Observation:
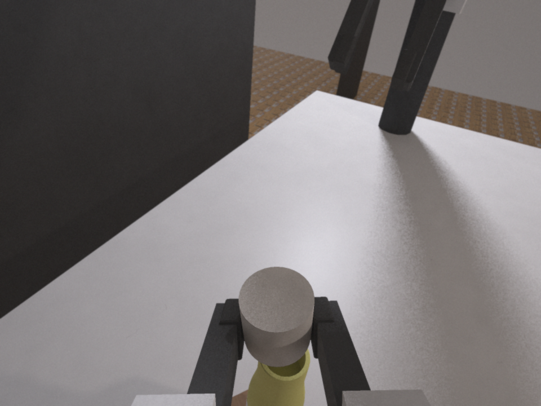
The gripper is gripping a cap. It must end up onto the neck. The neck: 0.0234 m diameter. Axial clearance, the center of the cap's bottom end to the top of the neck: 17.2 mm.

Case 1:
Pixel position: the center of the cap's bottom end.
[277, 333]
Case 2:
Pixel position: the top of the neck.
[284, 355]
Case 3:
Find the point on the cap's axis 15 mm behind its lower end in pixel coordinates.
[276, 313]
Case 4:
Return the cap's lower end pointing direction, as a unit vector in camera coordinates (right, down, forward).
[0.02, 0.77, 0.64]
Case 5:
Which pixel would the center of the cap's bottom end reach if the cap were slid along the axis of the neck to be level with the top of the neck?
[273, 354]
